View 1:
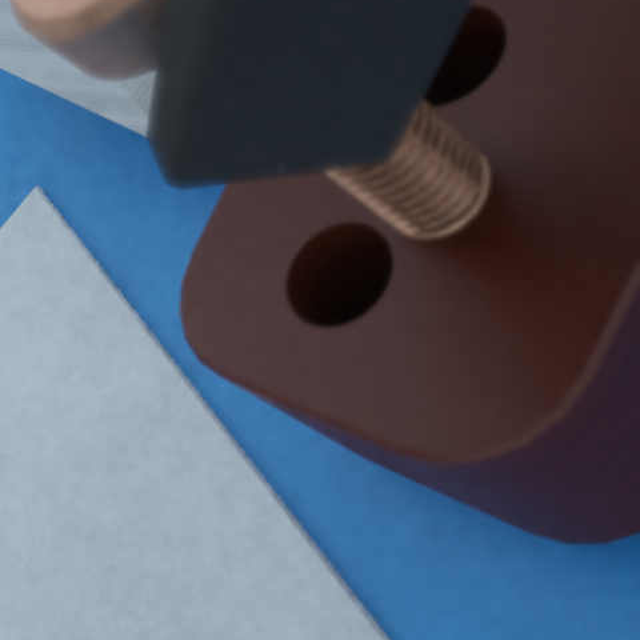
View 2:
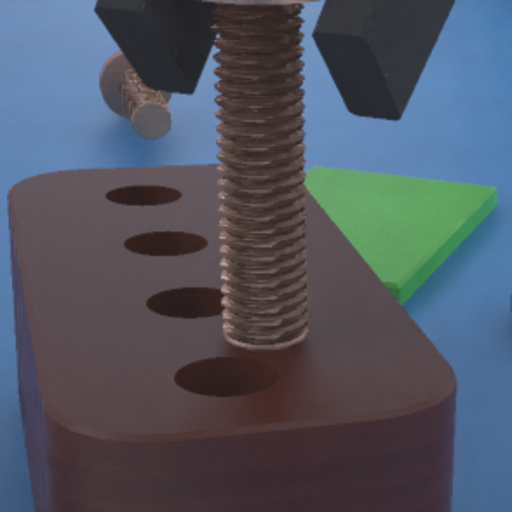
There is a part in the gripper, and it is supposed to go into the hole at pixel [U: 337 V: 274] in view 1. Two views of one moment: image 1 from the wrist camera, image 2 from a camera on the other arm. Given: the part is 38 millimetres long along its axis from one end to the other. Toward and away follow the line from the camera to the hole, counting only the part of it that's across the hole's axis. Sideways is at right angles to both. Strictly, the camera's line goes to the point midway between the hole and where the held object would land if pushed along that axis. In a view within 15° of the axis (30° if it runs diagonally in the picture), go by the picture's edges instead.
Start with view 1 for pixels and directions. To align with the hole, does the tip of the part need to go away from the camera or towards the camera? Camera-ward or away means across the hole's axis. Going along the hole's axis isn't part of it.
away
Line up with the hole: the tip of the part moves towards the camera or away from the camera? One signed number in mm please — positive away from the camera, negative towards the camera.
+1
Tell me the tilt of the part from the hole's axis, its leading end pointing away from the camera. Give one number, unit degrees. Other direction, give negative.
-1
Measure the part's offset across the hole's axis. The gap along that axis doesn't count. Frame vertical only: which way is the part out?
Toward the top
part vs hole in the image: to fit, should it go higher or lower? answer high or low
low
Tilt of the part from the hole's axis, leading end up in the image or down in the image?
up
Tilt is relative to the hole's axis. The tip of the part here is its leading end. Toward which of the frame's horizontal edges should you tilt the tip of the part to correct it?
Toward the bottom edge
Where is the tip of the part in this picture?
(438, 192)
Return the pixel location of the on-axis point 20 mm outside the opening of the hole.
(192, 159)
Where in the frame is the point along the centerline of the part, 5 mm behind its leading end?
(406, 164)
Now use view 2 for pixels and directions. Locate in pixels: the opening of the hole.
(226, 376)
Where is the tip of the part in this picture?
(265, 335)
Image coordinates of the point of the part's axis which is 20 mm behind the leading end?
(260, 129)
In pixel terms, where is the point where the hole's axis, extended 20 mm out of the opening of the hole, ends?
(224, 155)
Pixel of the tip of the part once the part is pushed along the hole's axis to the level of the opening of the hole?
(265, 338)
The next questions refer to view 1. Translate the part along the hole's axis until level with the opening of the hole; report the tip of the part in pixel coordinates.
(440, 194)
